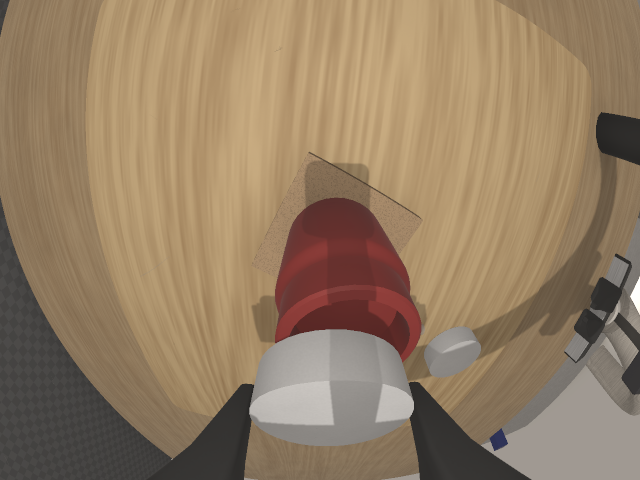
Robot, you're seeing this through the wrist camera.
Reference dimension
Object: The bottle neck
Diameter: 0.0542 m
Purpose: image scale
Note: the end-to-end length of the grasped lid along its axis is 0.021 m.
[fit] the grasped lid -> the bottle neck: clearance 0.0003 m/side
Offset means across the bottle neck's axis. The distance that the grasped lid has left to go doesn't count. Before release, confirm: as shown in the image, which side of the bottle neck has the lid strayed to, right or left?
Left
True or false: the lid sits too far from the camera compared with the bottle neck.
True
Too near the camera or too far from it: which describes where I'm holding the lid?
Too far from it.
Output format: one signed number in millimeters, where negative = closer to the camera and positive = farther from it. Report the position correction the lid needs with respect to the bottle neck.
-18
